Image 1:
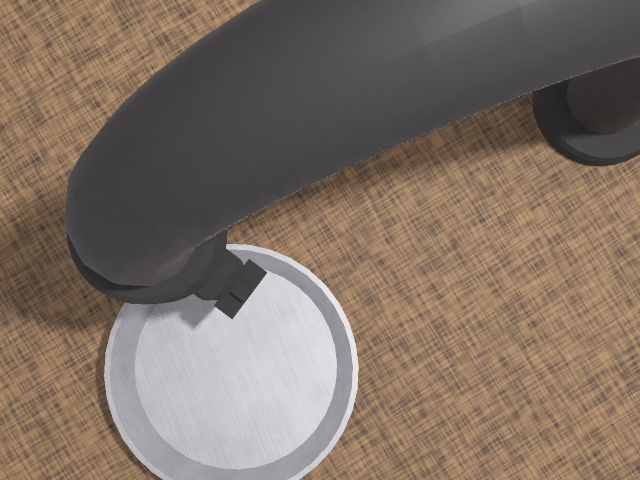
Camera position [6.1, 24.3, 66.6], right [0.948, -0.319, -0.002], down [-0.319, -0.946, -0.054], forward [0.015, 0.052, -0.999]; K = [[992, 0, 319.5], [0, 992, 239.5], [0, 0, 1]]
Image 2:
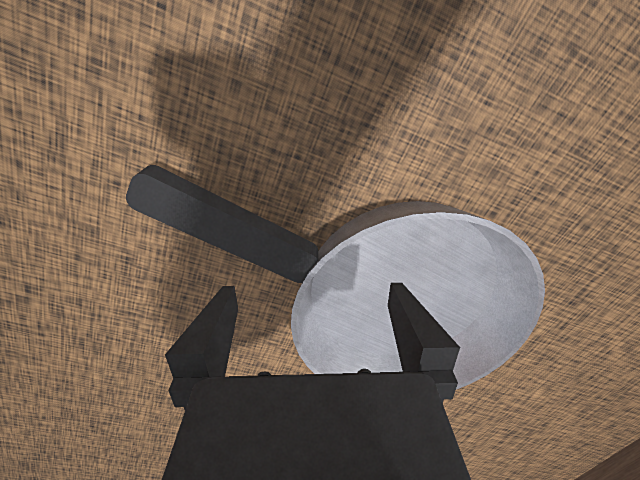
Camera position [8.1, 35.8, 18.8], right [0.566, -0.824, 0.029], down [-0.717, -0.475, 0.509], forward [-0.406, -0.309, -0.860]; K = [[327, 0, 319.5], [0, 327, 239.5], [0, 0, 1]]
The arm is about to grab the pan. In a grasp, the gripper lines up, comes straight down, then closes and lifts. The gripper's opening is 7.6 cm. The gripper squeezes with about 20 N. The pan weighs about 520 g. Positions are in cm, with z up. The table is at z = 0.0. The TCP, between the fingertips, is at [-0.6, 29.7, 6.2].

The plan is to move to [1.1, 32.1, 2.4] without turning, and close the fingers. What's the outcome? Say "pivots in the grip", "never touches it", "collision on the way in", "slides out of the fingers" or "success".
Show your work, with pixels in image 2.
Open fingertips: [225, 213] and [362, 211]
Their height above the table: 2.4 cm
Way in: a finger hits the pan at [372, 227].
Answer: collision on the way in

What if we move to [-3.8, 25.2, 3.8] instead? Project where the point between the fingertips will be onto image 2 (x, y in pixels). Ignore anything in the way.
[343, 331]

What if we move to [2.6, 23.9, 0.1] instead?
[410, 241]
